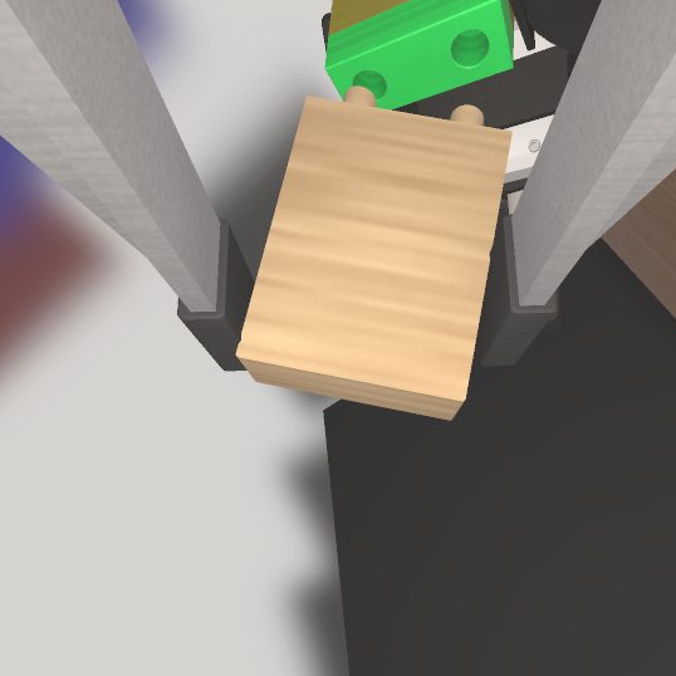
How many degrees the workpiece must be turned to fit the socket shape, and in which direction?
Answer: 25° counterclockwise

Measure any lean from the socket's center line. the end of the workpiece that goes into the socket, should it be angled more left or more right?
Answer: left

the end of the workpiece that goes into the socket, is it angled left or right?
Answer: right
